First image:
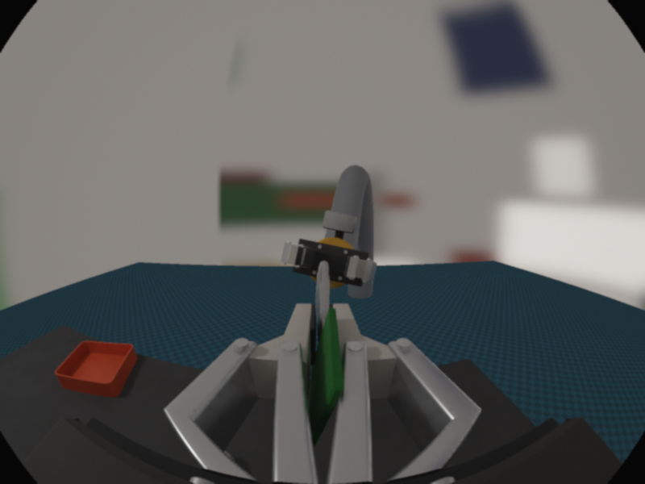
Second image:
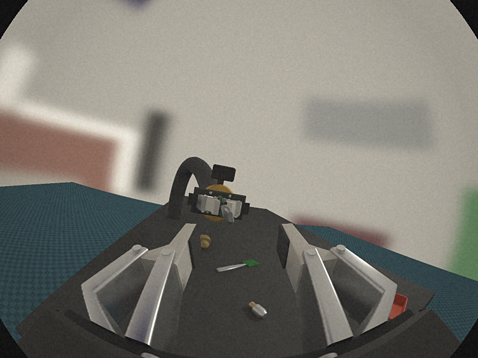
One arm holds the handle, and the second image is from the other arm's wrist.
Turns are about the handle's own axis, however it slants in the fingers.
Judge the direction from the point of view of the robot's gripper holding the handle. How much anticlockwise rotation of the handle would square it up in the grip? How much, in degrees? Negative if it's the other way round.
13.6
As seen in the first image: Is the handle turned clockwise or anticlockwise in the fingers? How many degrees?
13.6° clockwise
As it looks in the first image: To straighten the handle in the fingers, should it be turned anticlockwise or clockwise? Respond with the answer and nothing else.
anticlockwise
